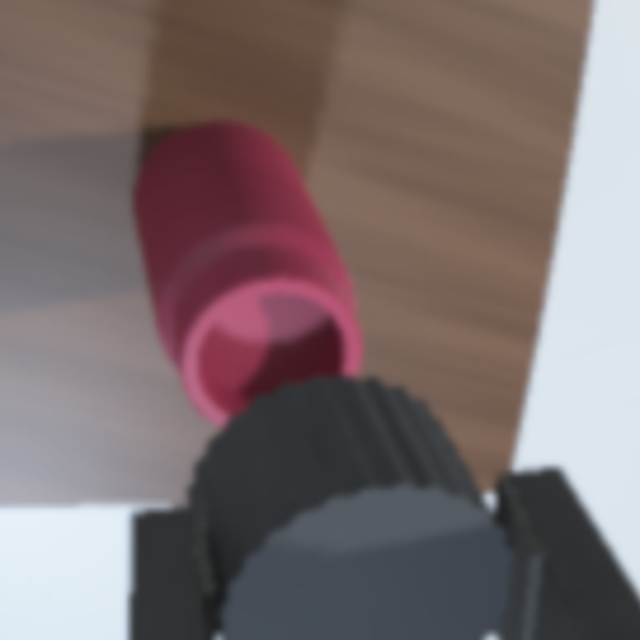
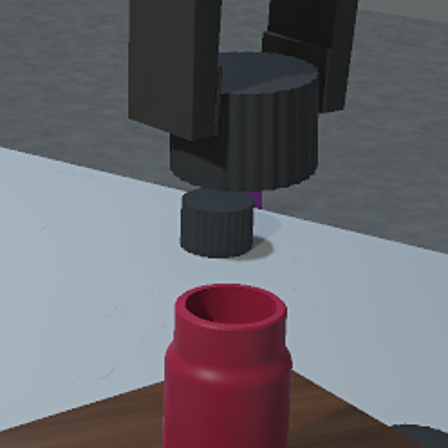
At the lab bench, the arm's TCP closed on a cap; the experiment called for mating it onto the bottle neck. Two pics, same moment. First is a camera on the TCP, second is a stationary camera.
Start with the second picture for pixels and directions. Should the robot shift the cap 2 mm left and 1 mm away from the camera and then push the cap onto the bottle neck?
No. Swing the cap's tail end 2° right, pivoting on its leading end. Then make that move, and guide it straight on.
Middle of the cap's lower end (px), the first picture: [321, 491]
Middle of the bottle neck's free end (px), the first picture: [272, 360]
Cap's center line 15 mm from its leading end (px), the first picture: [351, 563]
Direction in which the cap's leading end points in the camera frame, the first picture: [-0.15, -0.39, 0.91]
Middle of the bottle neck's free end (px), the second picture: [231, 304]
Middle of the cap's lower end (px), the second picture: [243, 166]
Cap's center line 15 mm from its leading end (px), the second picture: [243, 106]
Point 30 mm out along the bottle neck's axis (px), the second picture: [236, 191]
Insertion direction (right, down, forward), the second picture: [-0.03, 0.94, 0.33]
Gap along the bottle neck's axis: 37 mm
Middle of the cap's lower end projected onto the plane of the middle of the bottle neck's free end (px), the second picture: [237, 307]
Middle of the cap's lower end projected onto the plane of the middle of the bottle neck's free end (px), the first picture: [271, 348]
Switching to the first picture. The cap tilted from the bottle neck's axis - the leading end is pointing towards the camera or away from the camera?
Towards
